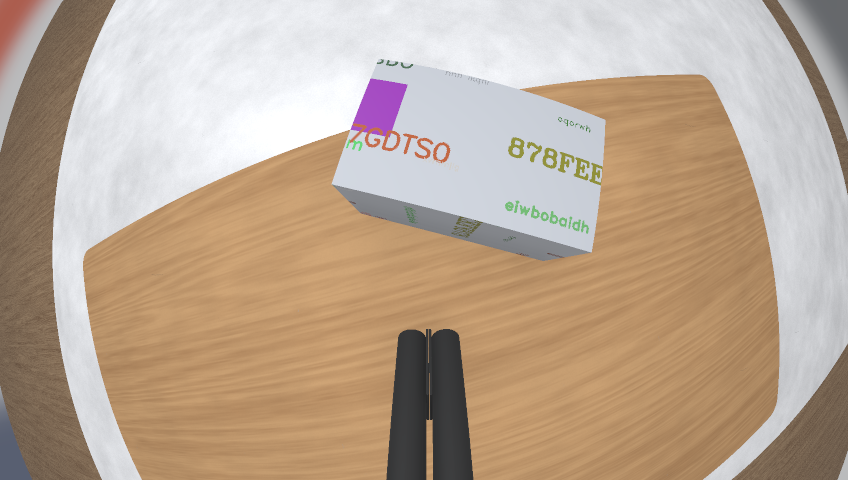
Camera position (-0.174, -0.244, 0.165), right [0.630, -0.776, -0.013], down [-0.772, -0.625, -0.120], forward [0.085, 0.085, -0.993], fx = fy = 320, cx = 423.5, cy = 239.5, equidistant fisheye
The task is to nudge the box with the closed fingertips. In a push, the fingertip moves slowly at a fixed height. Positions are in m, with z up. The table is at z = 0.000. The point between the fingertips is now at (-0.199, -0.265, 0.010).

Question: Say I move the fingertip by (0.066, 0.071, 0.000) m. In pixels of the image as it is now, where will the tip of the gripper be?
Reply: (402, 153)

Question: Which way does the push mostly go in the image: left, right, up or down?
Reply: up

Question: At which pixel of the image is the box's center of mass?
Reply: (473, 167)

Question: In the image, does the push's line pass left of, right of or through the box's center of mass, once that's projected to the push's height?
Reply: Left of it

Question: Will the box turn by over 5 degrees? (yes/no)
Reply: yes

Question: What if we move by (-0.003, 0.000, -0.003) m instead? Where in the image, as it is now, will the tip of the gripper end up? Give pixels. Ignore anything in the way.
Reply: (425, 346)
